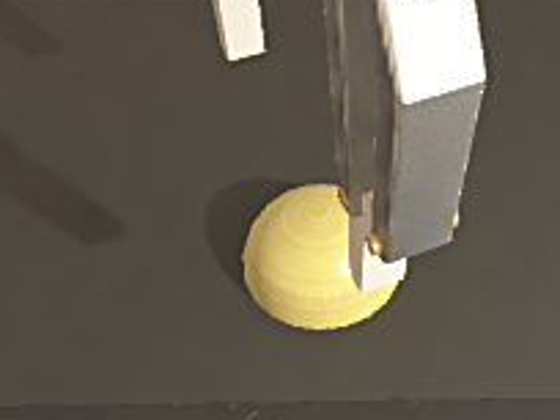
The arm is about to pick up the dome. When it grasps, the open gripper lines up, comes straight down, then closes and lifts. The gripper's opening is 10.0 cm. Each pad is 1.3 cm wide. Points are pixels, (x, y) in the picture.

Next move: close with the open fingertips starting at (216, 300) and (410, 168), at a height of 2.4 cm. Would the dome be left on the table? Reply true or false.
true
